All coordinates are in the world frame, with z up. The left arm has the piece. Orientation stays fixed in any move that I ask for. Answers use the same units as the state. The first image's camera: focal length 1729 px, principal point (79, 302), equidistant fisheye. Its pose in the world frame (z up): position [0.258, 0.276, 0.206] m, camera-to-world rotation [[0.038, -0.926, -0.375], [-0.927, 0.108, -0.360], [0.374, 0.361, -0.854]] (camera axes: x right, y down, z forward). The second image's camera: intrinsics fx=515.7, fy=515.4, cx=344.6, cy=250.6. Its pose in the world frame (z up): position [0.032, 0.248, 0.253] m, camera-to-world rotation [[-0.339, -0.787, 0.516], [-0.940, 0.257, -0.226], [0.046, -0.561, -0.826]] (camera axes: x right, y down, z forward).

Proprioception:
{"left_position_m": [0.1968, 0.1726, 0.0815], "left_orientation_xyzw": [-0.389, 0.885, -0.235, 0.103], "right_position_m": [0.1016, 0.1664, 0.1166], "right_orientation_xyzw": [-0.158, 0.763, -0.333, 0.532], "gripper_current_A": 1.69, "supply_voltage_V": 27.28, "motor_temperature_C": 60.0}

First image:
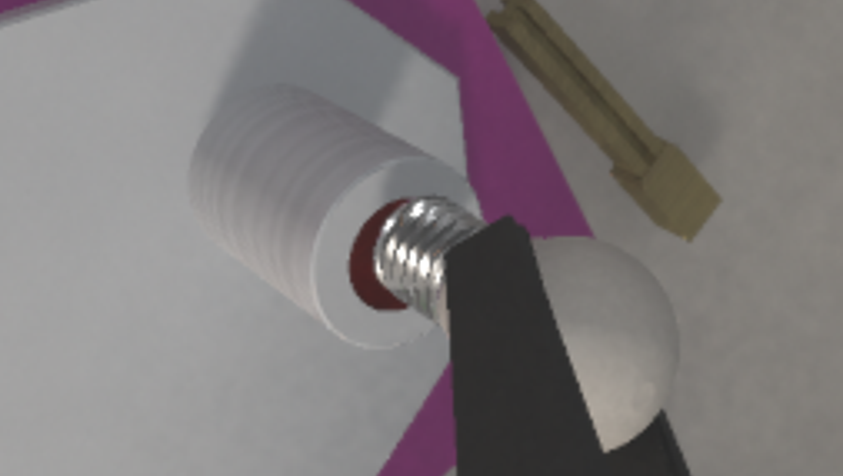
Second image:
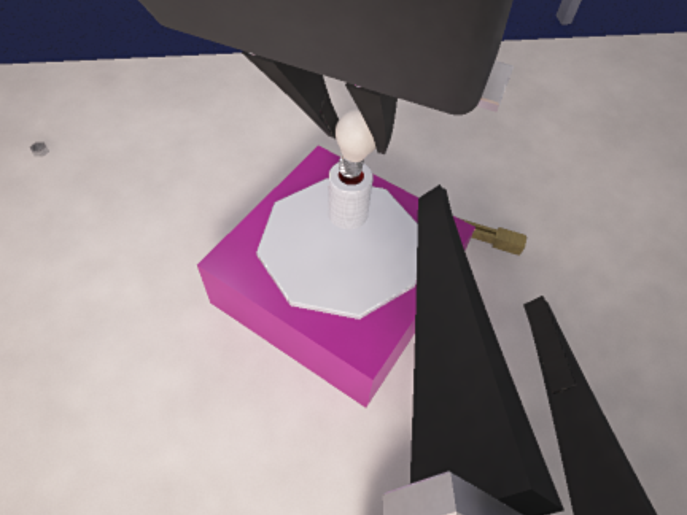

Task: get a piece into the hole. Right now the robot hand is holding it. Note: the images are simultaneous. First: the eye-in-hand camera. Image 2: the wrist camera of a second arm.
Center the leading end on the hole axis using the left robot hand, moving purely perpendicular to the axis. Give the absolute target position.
[0.1945, 0.1726, 0.0815]

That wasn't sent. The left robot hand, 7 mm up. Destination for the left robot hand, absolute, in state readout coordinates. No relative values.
[0.1968, 0.1726, 0.0885]
